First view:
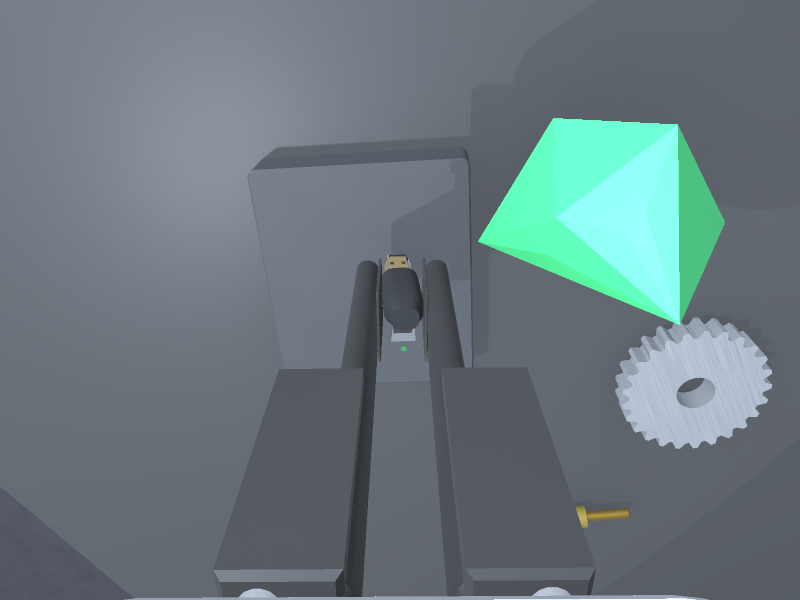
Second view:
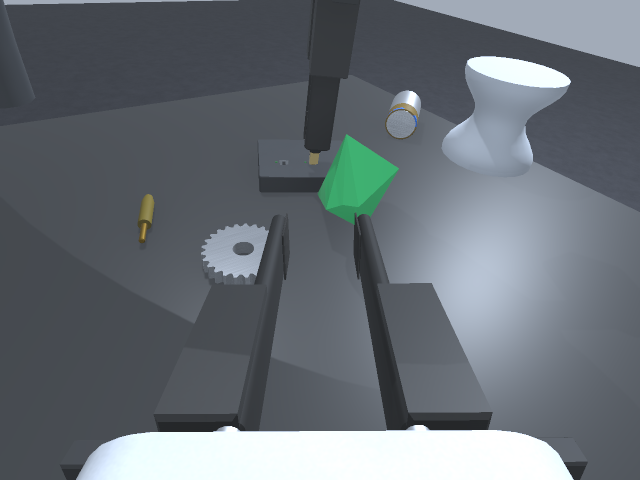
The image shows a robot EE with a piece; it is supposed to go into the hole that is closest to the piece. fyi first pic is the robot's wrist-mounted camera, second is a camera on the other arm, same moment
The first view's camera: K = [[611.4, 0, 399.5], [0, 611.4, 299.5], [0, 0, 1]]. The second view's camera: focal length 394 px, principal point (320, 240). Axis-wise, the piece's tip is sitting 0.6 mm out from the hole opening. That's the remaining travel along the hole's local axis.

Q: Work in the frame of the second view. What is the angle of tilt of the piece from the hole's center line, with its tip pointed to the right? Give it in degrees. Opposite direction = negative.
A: -3
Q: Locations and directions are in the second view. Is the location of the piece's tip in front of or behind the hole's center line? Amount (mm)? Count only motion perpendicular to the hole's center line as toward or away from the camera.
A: 0 mm
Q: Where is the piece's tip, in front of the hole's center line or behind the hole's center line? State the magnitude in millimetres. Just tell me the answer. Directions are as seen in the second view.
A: 0 mm
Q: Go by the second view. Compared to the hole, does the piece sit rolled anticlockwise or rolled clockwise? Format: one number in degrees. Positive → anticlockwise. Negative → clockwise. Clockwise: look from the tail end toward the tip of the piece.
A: -3
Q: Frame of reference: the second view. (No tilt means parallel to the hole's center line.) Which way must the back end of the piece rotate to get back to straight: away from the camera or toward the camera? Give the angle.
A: Away from the camera, 6°
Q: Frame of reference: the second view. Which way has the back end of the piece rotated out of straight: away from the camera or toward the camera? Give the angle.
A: Toward the camera, 6°
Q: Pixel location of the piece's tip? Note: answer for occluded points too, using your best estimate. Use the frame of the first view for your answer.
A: (396, 266)
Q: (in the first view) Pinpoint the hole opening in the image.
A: (397, 265)
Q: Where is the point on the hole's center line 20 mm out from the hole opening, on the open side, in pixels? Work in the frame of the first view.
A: (394, 294)
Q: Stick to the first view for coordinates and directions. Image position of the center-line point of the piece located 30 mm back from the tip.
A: (403, 308)
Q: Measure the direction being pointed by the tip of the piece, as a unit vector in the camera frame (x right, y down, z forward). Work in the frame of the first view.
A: [-0.07, -0.43, 0.90]
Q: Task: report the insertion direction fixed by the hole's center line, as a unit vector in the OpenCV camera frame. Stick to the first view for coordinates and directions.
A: [0.05, -0.47, 0.88]
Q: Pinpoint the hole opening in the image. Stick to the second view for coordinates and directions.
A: (313, 162)
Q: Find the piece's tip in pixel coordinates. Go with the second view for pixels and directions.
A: (313, 161)
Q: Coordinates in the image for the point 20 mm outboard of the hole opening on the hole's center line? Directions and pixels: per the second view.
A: (315, 140)
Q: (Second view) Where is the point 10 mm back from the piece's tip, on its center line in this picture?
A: (314, 151)
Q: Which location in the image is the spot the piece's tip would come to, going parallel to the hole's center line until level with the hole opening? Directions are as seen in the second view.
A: (313, 162)
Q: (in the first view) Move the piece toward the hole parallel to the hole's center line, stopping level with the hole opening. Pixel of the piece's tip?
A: (396, 265)
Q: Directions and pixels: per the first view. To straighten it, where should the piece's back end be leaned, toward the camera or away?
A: It should be leaned away from the camera.
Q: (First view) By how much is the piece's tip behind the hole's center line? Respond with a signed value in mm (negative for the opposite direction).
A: 0
